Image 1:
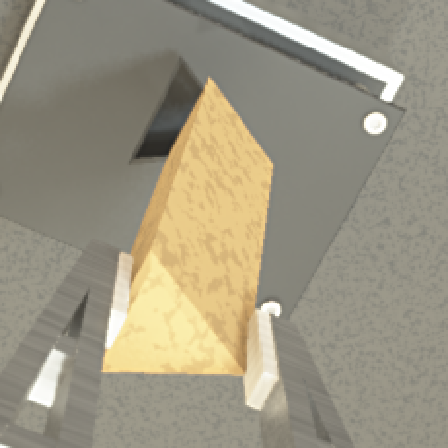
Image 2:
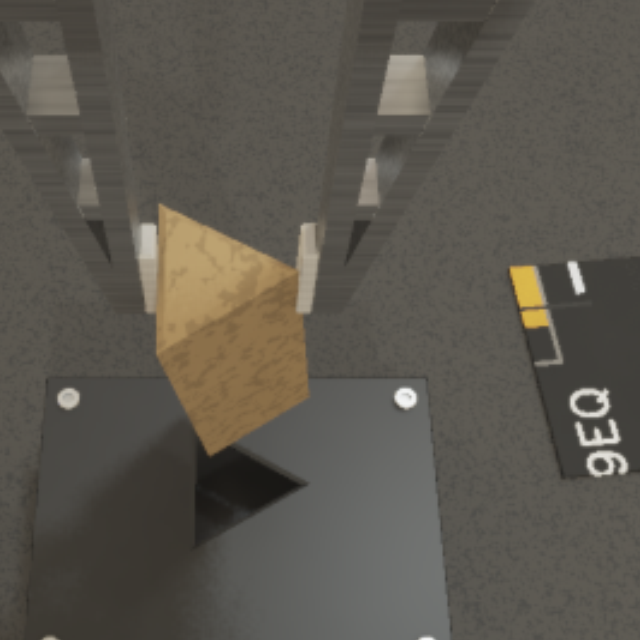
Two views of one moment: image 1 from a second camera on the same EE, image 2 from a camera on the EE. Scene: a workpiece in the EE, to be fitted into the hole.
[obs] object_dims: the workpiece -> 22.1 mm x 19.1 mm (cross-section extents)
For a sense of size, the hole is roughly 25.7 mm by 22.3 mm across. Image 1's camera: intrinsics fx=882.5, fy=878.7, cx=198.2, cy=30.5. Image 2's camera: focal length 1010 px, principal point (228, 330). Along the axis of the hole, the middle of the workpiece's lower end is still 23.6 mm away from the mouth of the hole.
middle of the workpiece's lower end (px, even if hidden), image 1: (215, 134)
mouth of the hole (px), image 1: (187, 125)
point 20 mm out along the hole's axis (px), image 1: (186, 160)
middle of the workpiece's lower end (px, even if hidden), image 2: (242, 400)
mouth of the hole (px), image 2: (230, 483)
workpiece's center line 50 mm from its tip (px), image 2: (214, 308)
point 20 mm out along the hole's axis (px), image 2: (230, 451)
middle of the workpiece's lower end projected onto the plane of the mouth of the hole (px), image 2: (241, 443)
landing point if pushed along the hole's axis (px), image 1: (213, 96)
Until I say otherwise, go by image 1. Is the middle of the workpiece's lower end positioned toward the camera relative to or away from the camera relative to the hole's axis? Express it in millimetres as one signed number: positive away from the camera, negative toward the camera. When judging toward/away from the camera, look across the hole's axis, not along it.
-7.0
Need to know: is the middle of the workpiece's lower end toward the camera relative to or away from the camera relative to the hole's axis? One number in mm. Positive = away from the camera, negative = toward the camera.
-7.0
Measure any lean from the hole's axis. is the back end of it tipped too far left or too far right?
left
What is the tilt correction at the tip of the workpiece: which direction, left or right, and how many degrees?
Left, 8°
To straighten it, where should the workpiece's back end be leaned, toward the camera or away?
It should be leaned toward the camera.
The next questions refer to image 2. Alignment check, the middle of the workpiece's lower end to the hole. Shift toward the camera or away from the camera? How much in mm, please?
toward, 9.0 mm
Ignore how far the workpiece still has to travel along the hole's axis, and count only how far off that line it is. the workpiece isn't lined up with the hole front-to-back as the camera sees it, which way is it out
back, away from the camera
